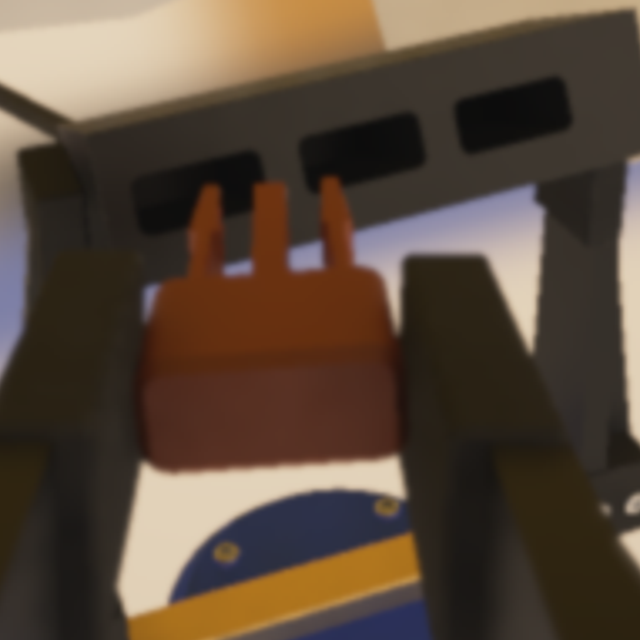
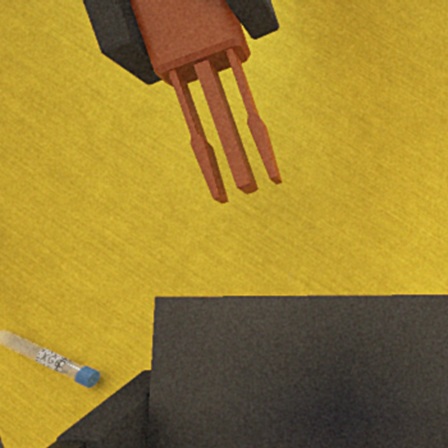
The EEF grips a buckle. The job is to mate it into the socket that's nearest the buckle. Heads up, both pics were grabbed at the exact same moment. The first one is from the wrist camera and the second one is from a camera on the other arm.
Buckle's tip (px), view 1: (272, 210)
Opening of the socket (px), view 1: (200, 192)
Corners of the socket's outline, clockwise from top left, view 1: (127, 178), (259, 146), (271, 206), (141, 239)
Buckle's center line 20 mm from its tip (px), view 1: (272, 282)
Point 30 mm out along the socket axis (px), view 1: (264, 217)
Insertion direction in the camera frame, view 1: [-0.27, -0.01, 0.96]
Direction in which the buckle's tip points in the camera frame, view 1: [0.01, -0.24, 0.97]
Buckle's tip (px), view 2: (248, 190)
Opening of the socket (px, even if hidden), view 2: (235, 304)
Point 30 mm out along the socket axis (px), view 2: (238, 170)
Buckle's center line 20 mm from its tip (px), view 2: (218, 102)
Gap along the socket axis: 25.1 mm
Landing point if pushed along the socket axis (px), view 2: (246, 303)
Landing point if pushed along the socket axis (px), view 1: (218, 190)

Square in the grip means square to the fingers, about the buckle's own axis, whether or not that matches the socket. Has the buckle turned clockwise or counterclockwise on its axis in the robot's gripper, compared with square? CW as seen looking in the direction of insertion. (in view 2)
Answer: Counterclockwise

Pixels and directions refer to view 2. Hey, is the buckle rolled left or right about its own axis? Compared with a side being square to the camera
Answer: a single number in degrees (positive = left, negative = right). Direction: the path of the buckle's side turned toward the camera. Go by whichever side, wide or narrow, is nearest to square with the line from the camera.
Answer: +11

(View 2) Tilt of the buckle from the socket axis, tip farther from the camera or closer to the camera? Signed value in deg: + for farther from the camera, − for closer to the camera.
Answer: +6

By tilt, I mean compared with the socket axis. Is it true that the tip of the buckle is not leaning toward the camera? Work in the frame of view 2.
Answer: Yes

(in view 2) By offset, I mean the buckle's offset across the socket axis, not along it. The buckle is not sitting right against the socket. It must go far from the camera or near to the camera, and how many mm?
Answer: Far from the camera, by 0.8 mm.

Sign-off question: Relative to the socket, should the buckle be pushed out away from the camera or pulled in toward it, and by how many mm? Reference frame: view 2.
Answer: Out away from the camera, 0.8 mm

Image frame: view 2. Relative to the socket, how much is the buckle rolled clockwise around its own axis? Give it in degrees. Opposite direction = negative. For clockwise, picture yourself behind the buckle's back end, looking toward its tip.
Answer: +6

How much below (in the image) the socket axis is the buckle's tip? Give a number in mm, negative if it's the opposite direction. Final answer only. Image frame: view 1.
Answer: -0.2
